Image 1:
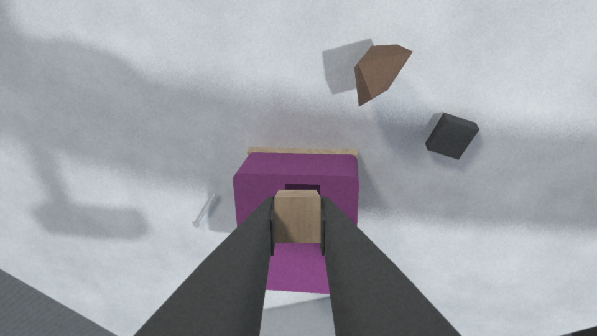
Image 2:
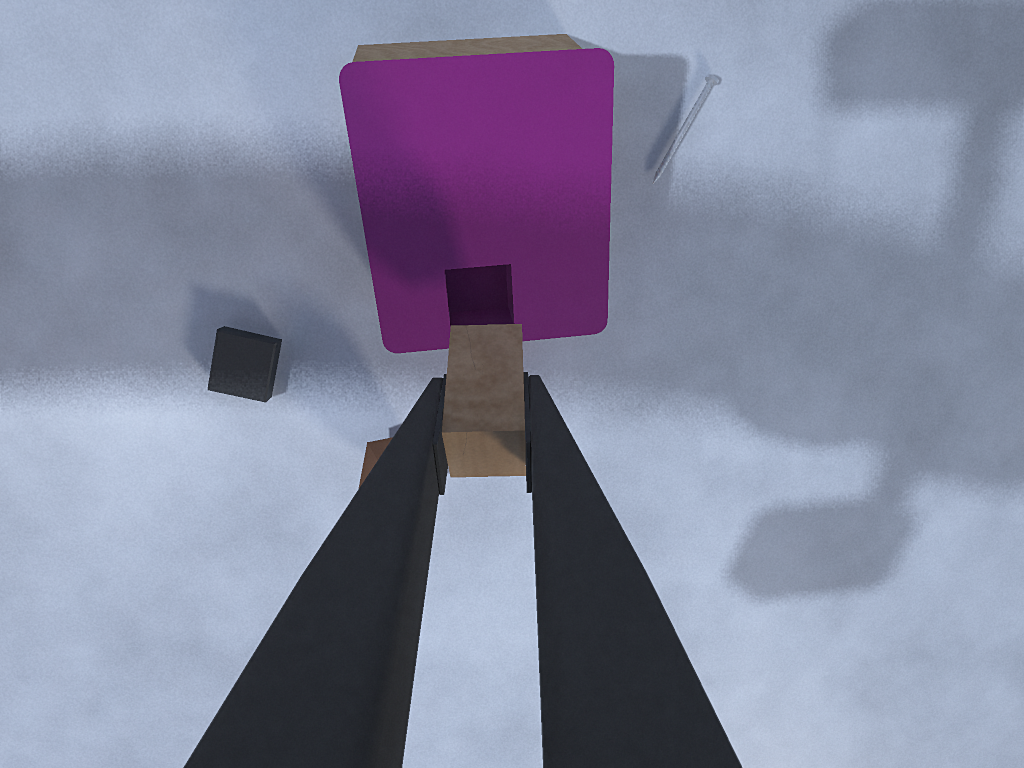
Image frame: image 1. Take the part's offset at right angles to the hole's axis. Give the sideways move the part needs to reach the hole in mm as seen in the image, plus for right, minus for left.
+2 mm
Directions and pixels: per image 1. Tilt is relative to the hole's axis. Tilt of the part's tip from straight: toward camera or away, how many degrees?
Away, 21.7°
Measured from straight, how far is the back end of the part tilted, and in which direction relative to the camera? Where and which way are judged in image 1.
21.7°, toward the camera
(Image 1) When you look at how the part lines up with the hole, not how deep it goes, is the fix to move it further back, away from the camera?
Yes
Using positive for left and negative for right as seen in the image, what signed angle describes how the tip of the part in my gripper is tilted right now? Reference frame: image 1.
2.1°
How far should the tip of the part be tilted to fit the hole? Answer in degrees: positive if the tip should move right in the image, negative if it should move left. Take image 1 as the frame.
+2.1°
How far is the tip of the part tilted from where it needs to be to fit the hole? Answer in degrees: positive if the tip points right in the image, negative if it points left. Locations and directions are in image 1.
-2.1°
